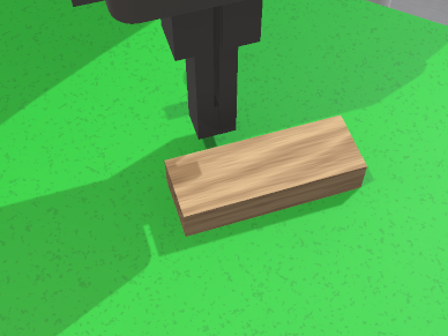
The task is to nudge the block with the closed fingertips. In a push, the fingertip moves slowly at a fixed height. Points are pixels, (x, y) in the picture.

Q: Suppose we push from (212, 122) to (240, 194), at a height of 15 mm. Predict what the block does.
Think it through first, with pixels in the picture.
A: In the picture, it goes mostly down.
The center of mass is at (265, 174).
The push's line passes left of the center of mass.
Pushing down, left of the center of mass, turns it counterclockwise.
Answer: It slides, and turns counterclockwise by about 35° (seen from above).
